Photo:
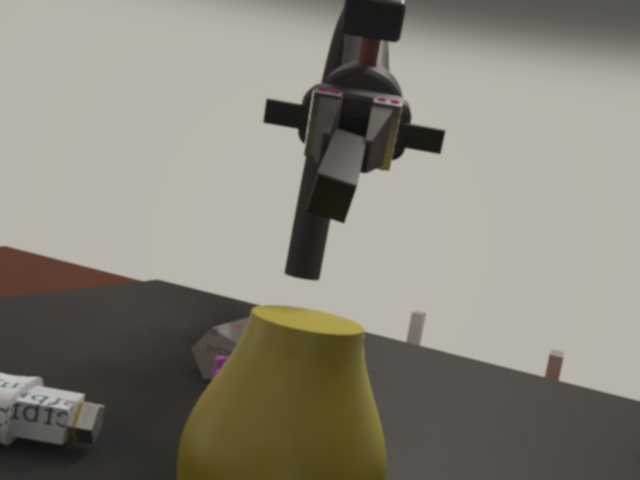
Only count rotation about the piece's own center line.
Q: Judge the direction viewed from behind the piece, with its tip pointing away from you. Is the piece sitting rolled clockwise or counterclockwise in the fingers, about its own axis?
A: Counterclockwise

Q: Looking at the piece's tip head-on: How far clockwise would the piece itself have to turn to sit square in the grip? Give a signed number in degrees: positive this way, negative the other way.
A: -8

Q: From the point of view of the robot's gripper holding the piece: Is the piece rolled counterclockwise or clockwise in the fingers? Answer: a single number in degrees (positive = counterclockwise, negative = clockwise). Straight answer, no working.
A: 8

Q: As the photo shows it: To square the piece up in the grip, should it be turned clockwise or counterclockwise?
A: Counterclockwise
